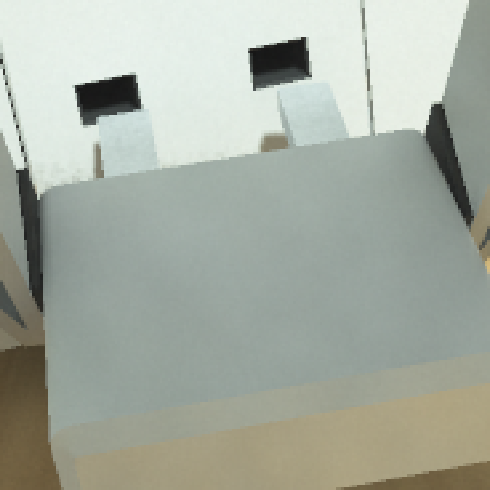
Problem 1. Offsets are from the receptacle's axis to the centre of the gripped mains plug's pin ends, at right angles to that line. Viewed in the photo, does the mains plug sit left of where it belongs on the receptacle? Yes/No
No
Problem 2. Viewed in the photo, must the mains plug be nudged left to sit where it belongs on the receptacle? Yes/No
Yes
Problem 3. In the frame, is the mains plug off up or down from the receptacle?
down
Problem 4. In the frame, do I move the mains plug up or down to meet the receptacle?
up
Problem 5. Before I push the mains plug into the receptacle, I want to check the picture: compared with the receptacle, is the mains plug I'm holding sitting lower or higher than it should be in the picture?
lower
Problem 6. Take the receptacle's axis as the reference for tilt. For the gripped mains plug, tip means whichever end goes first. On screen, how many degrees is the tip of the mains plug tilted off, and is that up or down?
14°, up
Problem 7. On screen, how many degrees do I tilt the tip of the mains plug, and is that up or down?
14°, down
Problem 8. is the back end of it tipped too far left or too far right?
left
